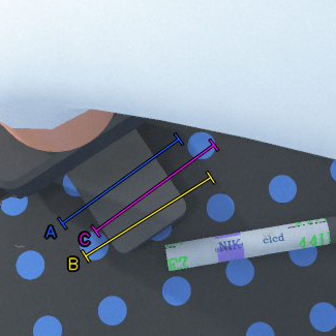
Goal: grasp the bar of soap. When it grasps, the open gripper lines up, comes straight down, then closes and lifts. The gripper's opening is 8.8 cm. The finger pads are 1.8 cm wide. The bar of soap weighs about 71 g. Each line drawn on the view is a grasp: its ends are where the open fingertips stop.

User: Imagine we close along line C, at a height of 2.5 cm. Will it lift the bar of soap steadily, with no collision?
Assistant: No.
